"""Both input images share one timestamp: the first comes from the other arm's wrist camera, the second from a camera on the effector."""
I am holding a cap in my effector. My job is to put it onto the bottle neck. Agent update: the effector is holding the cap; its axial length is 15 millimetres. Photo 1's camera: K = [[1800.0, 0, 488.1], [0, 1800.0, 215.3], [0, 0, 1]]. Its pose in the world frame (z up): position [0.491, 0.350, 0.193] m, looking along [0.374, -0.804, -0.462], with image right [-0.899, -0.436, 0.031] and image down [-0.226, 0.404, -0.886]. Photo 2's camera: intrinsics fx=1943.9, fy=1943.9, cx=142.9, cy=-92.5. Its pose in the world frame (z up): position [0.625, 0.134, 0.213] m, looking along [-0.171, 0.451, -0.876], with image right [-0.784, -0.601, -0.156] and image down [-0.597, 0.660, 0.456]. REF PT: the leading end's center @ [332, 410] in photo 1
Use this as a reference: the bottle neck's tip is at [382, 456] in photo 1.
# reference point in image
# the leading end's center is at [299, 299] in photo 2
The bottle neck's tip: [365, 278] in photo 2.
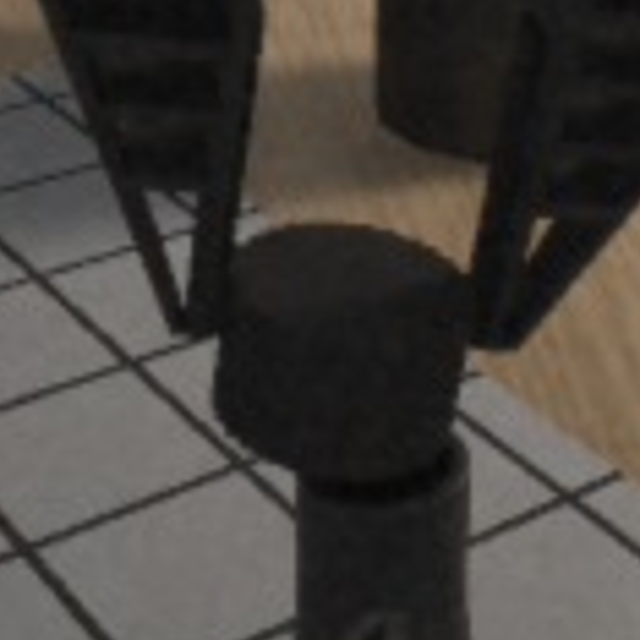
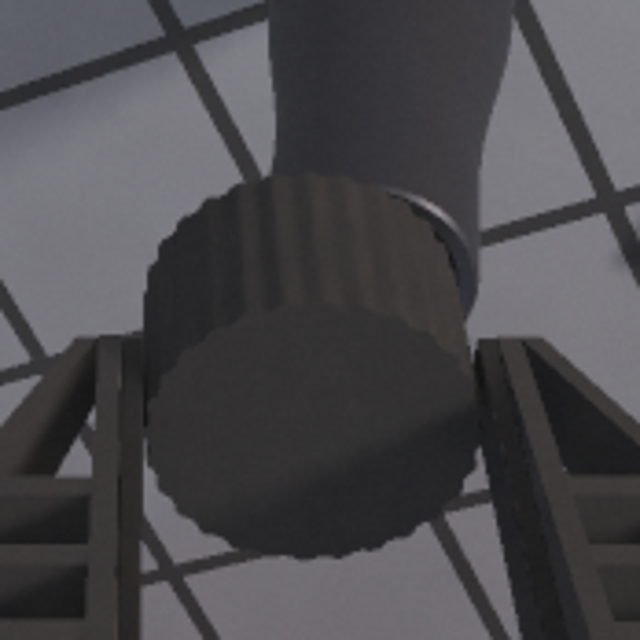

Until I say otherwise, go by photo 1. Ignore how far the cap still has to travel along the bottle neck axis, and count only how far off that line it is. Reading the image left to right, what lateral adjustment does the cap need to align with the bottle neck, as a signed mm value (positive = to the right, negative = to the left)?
+5.2 mm

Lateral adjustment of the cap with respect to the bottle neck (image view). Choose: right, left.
Right

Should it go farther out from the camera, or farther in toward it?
Farther in toward the camera, 0.7 mm.

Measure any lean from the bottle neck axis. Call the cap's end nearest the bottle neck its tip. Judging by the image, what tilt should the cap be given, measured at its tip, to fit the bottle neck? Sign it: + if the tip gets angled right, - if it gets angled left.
9°
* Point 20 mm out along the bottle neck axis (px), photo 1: [383, 289]
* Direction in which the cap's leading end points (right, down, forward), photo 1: [-0.18, 0.88, 0.43]
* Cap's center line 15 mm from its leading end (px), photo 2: [313, 432]
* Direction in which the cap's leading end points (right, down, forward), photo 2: [0.00, -0.47, 0.88]
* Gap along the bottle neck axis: 5.3 mm
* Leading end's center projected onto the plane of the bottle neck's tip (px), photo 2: [304, 258]
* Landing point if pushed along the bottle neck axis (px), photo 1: [332, 453]
